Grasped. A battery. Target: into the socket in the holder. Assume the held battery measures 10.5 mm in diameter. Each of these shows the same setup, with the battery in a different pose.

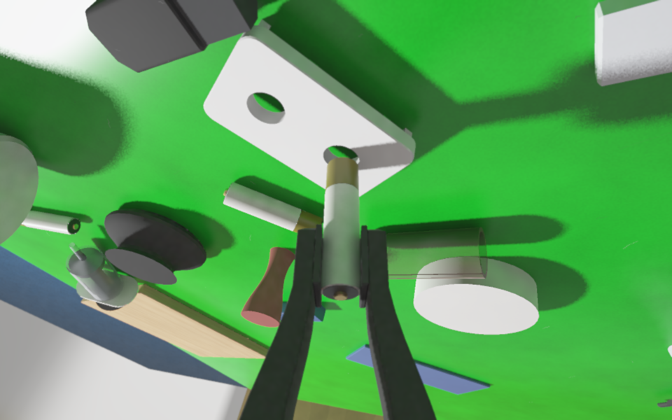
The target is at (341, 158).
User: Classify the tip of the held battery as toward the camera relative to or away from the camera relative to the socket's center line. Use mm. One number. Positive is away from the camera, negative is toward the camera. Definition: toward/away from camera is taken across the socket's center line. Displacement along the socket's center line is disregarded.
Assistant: 0.8
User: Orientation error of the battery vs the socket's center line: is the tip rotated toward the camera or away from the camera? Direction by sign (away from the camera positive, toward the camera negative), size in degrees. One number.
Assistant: 2.4
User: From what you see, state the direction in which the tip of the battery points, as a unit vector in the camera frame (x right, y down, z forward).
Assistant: [0.02, -0.81, 0.58]
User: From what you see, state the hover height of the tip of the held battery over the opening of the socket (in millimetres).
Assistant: 2.6

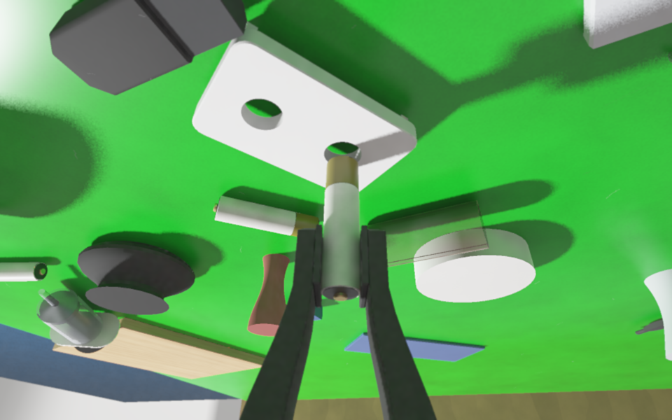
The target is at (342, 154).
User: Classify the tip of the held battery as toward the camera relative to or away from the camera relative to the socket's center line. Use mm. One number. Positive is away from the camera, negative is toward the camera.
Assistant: 2.7
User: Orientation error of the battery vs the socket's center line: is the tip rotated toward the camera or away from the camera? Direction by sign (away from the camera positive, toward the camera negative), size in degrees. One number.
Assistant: -0.3
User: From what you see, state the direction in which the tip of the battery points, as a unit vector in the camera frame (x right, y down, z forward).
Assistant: [0.02, -0.83, 0.55]
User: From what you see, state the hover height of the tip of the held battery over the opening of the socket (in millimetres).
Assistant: 2.2

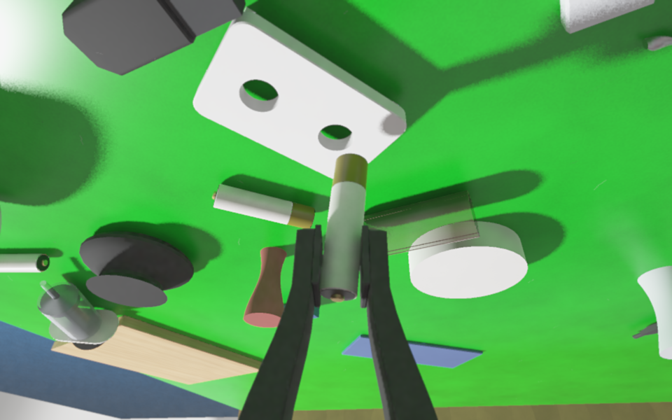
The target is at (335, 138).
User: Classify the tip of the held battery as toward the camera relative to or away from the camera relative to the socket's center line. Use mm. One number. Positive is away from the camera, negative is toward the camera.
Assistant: 0.0
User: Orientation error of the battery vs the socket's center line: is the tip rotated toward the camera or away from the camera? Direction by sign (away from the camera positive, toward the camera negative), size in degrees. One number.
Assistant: -6.5
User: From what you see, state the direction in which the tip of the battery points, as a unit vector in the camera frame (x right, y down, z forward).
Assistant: [0.11, -0.86, 0.49]
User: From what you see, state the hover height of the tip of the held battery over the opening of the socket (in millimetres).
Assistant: 10.9

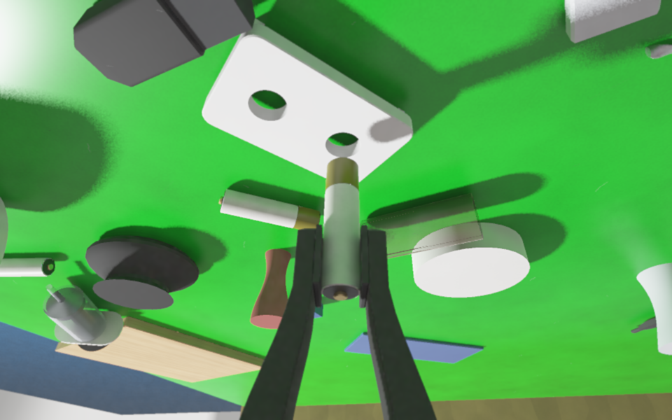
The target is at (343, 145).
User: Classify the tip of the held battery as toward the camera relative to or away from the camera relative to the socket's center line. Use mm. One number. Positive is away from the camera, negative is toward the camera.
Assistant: 0.0
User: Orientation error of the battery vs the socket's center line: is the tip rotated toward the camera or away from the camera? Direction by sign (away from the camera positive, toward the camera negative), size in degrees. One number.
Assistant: 0.0
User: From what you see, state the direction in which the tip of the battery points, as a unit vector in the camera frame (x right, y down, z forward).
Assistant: [0.02, -0.81, 0.58]
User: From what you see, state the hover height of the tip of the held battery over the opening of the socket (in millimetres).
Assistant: 10.0

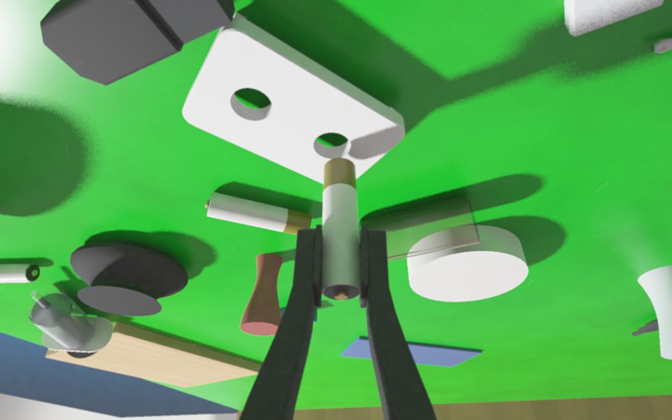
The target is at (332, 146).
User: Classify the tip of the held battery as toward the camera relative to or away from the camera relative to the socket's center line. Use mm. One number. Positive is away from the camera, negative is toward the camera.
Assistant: 4.6
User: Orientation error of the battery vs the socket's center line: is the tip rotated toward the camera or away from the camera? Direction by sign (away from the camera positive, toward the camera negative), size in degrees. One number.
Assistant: 0.4
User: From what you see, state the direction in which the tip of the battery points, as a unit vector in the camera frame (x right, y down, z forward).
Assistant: [-0.01, -0.81, 0.59]
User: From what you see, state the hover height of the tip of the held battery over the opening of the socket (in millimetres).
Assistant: 5.1

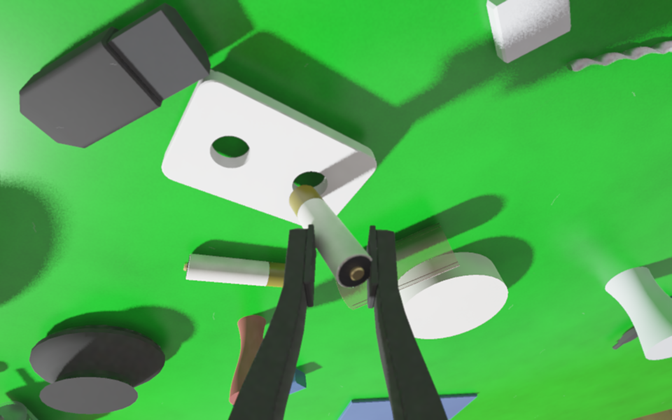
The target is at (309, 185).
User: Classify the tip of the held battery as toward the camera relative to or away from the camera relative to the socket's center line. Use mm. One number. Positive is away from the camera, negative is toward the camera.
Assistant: 4.0
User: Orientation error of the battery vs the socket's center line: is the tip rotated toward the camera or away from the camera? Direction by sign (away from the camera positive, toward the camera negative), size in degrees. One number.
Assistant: 13.7
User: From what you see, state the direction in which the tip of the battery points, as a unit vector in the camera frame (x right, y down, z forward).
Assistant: [-0.37, -0.44, 0.82]
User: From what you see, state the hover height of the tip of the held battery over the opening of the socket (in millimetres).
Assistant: 1.7

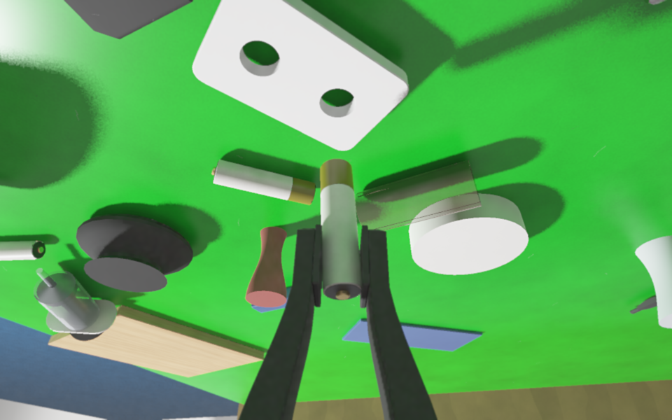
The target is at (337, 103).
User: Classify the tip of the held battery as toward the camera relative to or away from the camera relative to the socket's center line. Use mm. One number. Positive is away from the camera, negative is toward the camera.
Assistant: 11.1
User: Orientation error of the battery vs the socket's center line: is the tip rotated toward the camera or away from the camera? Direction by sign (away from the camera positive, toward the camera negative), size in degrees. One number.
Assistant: 1.2
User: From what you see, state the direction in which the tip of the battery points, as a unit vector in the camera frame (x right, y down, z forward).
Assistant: [-0.04, -0.80, 0.60]
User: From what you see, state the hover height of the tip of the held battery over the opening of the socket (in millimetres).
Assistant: 19.2

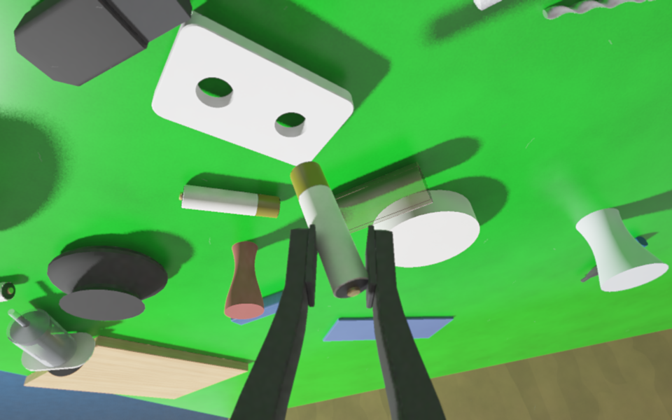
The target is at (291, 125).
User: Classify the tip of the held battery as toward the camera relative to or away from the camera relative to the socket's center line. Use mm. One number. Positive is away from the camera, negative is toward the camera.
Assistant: -1.5
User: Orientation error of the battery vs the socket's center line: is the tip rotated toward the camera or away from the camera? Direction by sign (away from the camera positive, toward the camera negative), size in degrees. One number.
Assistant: 1.0
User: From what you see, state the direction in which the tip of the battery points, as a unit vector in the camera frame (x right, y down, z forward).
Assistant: [-0.33, -0.75, 0.57]
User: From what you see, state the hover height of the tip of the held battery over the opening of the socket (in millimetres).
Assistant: 24.6
